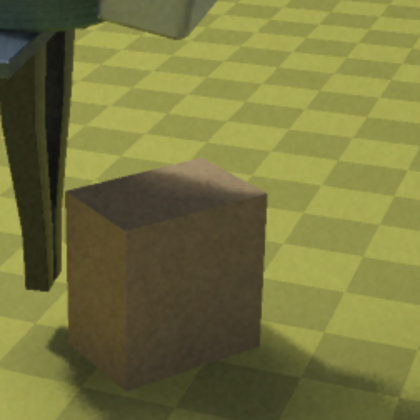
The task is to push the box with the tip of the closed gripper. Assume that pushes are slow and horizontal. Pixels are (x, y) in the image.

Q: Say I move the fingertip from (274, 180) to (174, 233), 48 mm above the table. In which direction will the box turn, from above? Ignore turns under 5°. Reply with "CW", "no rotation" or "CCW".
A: no rotation

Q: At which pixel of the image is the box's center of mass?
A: (164, 270)

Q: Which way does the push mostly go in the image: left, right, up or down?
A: left
